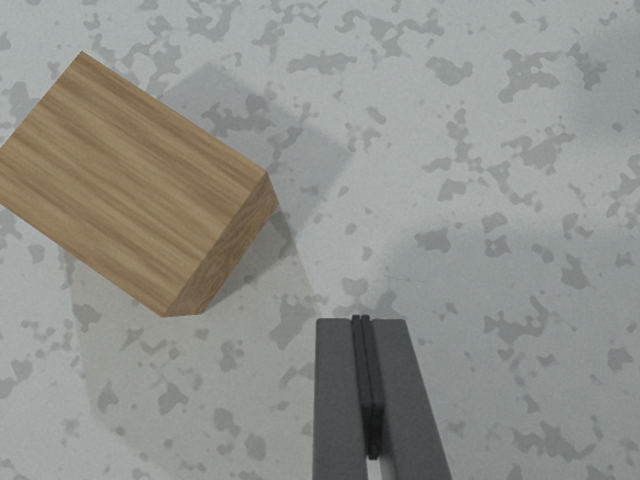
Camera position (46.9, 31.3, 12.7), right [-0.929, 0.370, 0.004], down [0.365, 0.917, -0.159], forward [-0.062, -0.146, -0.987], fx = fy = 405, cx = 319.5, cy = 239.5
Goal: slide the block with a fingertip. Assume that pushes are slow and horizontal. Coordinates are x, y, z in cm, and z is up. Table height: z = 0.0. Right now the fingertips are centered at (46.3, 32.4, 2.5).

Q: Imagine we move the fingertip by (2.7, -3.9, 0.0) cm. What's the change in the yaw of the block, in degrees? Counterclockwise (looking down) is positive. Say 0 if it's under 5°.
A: 0

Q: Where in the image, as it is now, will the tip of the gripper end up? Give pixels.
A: (200, 232)

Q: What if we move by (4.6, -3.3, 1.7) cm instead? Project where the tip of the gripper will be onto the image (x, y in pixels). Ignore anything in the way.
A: (103, 279)

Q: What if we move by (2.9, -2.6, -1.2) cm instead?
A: (224, 286)

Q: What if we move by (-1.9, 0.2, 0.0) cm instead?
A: (434, 318)
